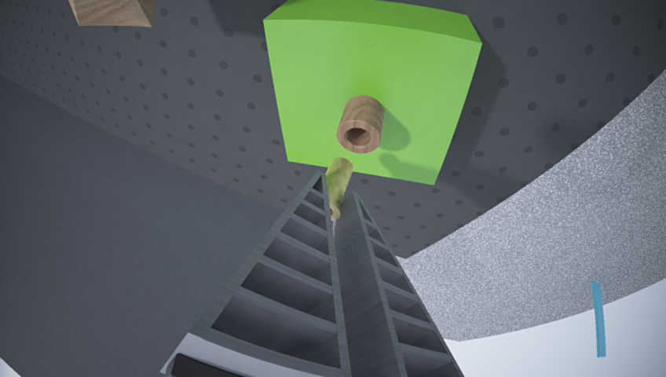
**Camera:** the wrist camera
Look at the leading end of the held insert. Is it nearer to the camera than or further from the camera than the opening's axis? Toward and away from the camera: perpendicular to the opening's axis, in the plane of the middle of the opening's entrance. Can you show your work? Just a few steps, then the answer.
Tip at [342, 165], opening at [358, 138]
Gap along the axis ≈ 9.3 mm
Pushed straight in, it lands at [345, 154]
Its miss has a component of 18.5 px further from the camera
Scale that way ≈ 1.23 px/mm
Offset = 18.5 / 1.23 = 15.0 mm
=> further

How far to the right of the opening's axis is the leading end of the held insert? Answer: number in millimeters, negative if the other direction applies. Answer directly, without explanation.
-4.6

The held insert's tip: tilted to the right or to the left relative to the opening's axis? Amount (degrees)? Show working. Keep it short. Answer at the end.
Tip at [342, 165]
20 mm back along its center line: [331, 191]
If it were straight, that would be at [334, 193]
The difference has a component of 3.6 px to the left
At about 1.89 px/mm, that's 3.6 / 1.89 = 1.9 mm
Its rear end leans asin(1.9 / 20) = 5° that way, so its tip points to the right
=> 5° right

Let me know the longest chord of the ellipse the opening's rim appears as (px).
25

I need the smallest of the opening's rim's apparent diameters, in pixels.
18

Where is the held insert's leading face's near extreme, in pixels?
[344, 157]

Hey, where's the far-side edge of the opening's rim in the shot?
[355, 146]

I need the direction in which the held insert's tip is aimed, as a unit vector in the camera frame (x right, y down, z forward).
[0.32, -0.75, 0.58]

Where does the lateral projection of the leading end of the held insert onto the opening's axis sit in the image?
[355, 149]
